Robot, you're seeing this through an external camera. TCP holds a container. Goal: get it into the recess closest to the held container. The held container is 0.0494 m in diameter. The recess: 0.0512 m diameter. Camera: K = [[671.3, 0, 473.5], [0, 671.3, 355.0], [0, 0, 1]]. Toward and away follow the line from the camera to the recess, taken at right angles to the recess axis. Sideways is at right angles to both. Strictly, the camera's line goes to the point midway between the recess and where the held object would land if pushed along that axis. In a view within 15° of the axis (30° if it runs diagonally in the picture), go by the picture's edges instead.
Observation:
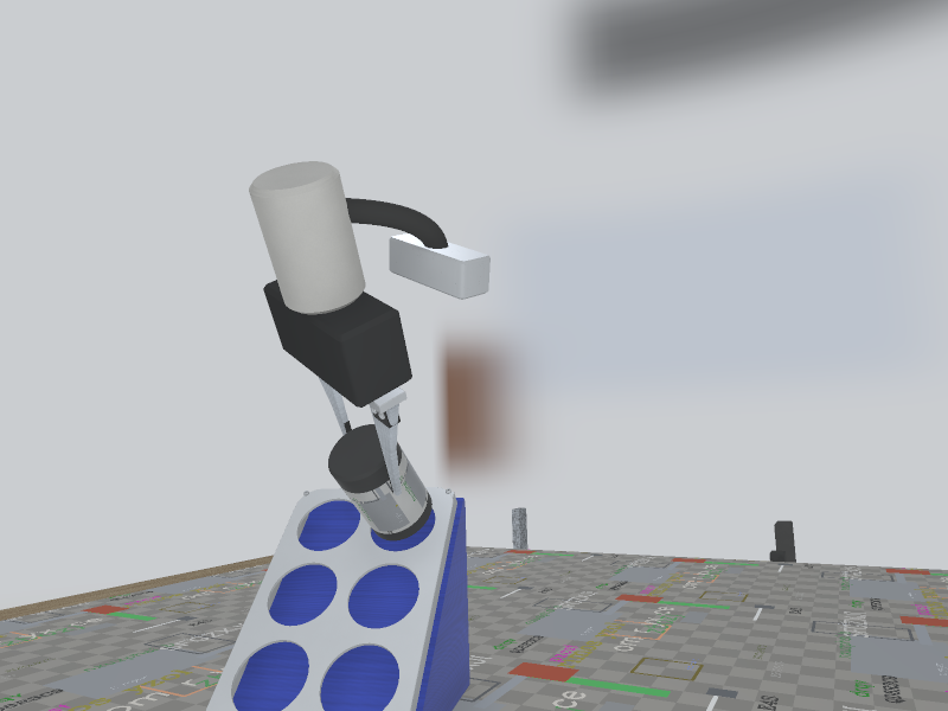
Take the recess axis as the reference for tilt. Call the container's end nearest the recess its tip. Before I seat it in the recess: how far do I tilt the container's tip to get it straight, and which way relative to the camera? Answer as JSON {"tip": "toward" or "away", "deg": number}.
{"tip": "toward", "deg": 2}
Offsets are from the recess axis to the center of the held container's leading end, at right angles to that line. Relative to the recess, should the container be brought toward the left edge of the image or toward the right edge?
It should be brought toward the left edge.
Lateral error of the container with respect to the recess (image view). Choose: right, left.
Right
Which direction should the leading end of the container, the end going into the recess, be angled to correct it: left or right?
left
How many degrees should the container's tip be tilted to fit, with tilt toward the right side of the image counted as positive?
-9°
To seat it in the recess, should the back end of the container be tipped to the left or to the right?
right
